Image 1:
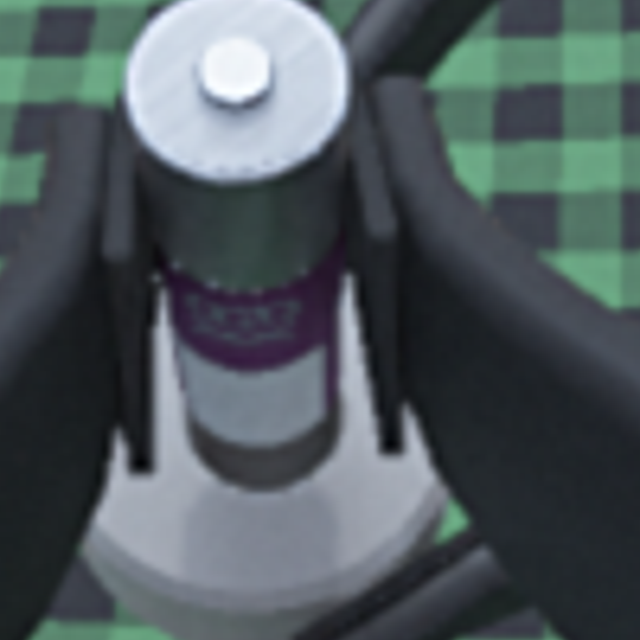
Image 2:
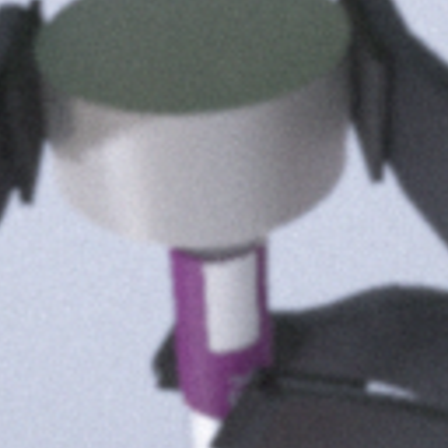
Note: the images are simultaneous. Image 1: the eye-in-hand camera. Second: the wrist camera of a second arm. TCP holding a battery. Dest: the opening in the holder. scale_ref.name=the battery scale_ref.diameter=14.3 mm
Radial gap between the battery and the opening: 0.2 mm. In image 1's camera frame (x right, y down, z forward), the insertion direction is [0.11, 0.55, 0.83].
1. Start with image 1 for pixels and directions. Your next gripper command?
It's lined up and straight, so push it straight in.

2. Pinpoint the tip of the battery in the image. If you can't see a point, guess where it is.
[259, 369]

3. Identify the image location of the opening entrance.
[263, 415]

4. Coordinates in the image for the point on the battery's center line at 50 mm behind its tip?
[236, 78]

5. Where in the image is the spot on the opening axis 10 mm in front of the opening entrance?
[260, 376]

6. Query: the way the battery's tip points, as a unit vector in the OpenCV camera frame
[0.11, 0.55, 0.83]

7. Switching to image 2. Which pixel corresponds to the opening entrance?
[213, 159]

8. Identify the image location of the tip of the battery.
[217, 227]

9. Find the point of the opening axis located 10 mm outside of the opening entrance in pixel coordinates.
[217, 218]

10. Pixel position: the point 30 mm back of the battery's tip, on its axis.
[225, 375]

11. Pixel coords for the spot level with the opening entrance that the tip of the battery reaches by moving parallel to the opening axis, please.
[213, 159]

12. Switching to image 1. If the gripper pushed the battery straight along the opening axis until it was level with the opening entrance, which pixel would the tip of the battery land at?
[263, 415]
